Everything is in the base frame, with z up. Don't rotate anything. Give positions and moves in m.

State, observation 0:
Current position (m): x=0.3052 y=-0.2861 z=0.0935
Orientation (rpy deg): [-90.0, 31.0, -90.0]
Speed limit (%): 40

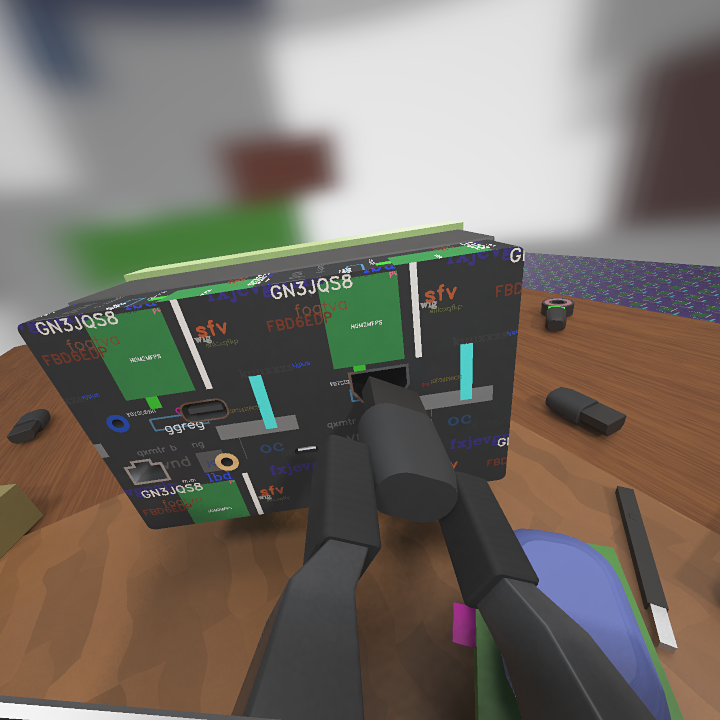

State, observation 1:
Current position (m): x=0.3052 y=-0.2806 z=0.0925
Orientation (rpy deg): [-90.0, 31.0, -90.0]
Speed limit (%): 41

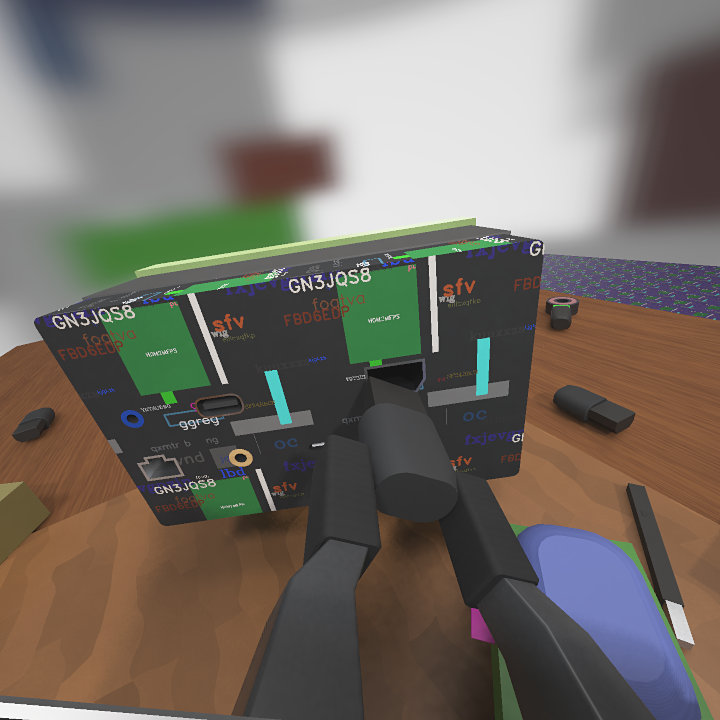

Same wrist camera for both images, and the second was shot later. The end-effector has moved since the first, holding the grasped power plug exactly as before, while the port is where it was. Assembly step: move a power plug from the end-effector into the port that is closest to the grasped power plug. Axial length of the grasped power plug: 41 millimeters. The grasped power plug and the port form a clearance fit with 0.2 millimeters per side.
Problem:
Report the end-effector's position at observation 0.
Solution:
x=0.3052 y=-0.2861 z=0.0935
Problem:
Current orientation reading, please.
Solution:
[-90.0, 31.0, -90.0]
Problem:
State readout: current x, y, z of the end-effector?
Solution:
x=0.3052 y=-0.2806 z=0.0925
